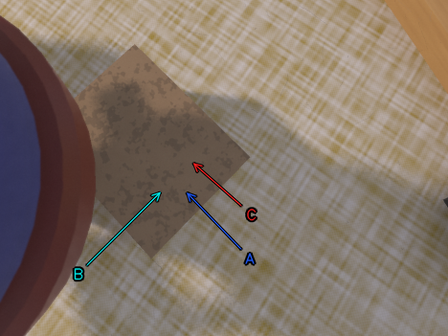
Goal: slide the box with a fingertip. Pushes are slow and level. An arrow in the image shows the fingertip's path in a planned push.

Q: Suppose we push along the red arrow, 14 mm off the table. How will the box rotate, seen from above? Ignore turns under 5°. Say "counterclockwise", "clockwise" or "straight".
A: counterclockwise
